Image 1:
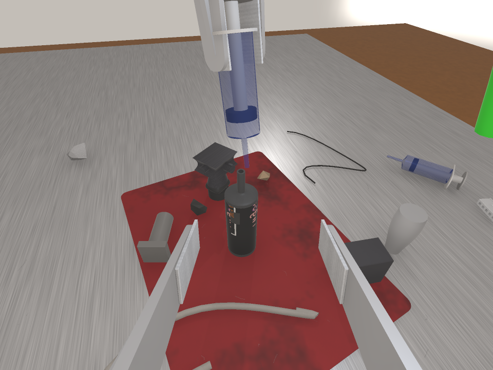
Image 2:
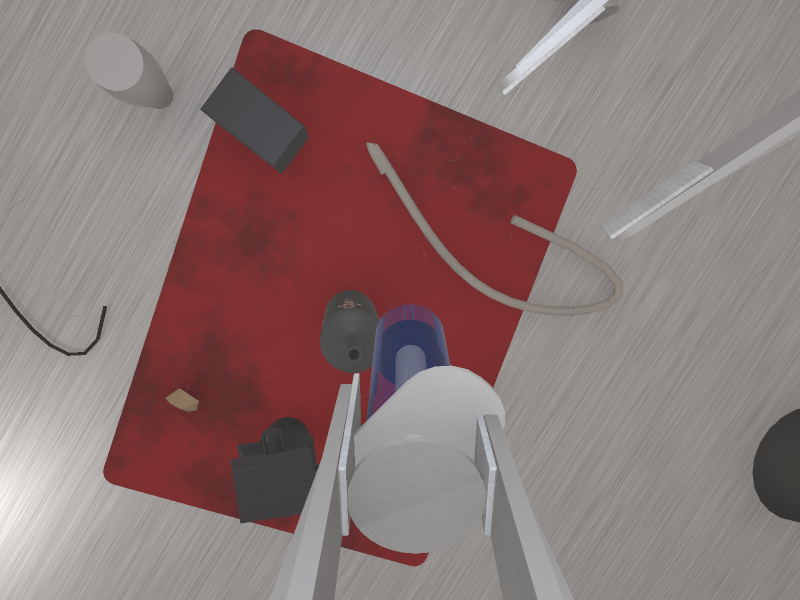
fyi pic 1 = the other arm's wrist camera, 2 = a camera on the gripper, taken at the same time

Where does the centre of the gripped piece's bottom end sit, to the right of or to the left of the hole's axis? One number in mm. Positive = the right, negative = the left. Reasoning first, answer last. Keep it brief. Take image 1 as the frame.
Tip at (247,167), hole at (241,171)
Gap along the axis ≈ 28.8 mm
Pushed straight in, it lands at (246,196)
Its miss has a component of 5.8 px to the right
Scale that way ≈ 1.23 px/mm
Offset = 5.8 / 1.23 = 4.7 mm
=> 4.7
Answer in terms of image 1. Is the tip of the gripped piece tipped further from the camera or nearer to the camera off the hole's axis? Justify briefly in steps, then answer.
If it were straight, the gripped piece would be seen about 52° from end-on
It's seen about 65° from end-on
Its rear end leans 65 - 52 = 13° further from the camera, so its tip points nearer to the camera
=> nearer
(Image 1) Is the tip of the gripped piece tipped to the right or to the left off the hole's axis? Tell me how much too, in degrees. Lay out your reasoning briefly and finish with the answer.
Tip at (247,167)
50 mm back along its center line: (239,93)
If it were straight, that would be at (247,99)
The difference has a component of 8.2 px to the left
At about 1.67 px/mm, that's 8.2 / 1.67 = 4.9 mm
Its rear end leans asin(4.9 / 50) = 6° that way, so its tip points to the right
=> 6° right
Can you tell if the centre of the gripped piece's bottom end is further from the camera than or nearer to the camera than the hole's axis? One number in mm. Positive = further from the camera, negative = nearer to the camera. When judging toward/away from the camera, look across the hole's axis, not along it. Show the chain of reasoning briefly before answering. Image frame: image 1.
Image 1: tip at (247,167), hole at (241,171)
Image 2: tip at (408,307), hole at (354,354)
Let g be the gap along the axis, d the offset away from image 1's camera, and s the offset to the right in image 1
s ≈ 4.7 mm
In image 1 it looks 2.9 mm out along the axis: 0.77 g + 0.63 d - 0.01 s = 2.9
In image 2 it looks 21.4 mm across the axis (right is positive): -0.79 d - 0.61 s = 21.4
Solving: g = 29.0 mm, d = -30.7 mm
=> -30.7
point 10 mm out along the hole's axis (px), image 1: (240,162)
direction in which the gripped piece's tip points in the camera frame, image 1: [0.09, 0.88, 0.47]
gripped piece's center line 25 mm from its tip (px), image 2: (409,336)
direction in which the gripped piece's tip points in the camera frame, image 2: [0.00, -0.36, 0.93]
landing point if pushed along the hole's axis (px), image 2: (400,297)
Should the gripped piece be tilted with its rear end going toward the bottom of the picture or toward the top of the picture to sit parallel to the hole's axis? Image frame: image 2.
up
